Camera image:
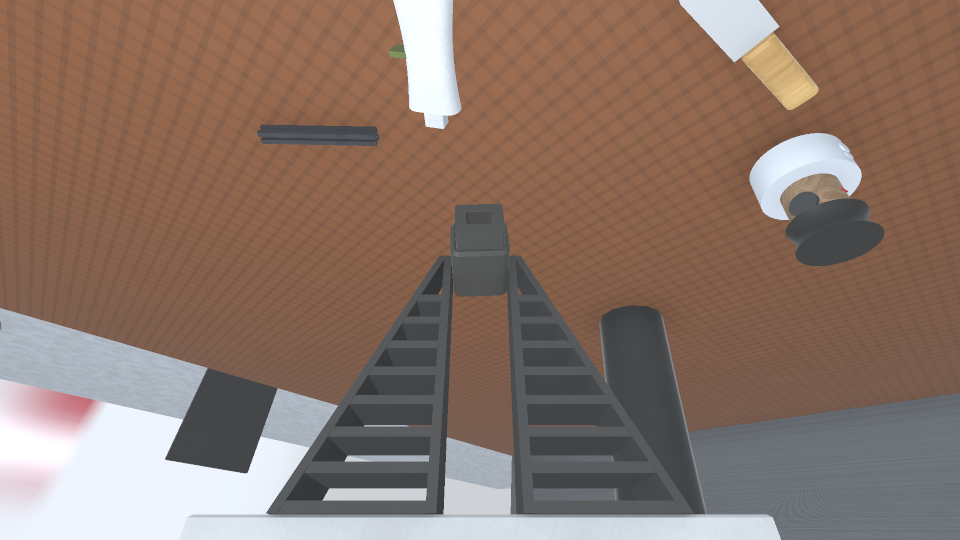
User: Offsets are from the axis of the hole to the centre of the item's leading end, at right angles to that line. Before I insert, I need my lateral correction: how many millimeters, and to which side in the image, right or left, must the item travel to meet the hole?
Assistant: 10.0 mm, right

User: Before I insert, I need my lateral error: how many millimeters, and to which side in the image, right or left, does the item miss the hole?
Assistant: 10.0 mm, left

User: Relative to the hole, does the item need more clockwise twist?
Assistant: No.

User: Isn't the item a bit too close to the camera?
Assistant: No

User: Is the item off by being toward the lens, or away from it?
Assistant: Away from the lens, 32.7 mm.

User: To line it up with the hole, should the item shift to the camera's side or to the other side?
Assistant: the camera's side

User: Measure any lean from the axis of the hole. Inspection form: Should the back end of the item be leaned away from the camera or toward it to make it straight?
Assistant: The back end should be leaned 1.8° away from the camera.

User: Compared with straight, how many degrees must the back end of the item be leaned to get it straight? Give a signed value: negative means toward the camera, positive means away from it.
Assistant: +1.8°
